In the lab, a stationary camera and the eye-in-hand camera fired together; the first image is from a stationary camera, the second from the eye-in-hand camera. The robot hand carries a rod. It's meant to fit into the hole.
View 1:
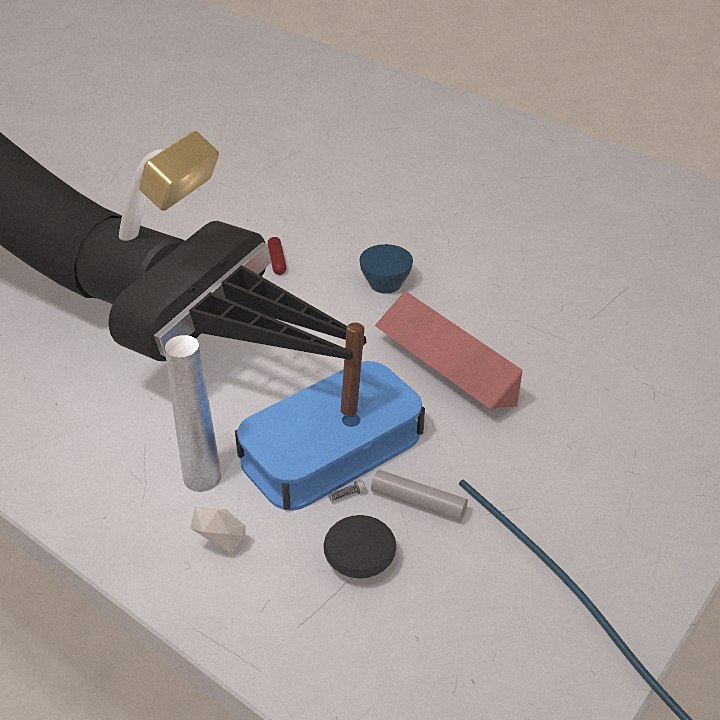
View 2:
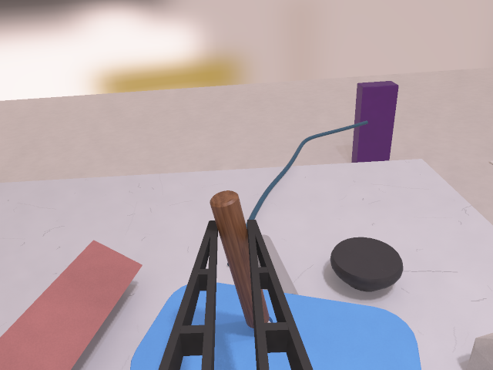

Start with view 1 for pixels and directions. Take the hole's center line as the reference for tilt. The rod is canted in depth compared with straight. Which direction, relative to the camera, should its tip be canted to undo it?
Away from the camera

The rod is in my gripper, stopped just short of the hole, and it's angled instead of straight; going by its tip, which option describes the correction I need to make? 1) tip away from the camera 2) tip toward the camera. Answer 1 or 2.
1

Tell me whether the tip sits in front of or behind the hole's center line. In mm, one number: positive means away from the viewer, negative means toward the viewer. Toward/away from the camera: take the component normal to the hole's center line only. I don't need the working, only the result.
+2.4
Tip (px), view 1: (348, 411)
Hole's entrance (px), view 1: (351, 420)
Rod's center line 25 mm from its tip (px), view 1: (351, 382)
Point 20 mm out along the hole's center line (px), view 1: (351, 399)
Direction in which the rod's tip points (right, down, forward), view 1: [-0.07, 0.82, 0.57]
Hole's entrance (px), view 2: (260, 323)
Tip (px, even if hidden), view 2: (257, 319)
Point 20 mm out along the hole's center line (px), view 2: (257, 293)
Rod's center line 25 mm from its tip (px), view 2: (247, 282)
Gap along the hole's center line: 5.9 mm
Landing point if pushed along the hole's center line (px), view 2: (258, 328)
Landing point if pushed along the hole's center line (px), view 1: (348, 417)
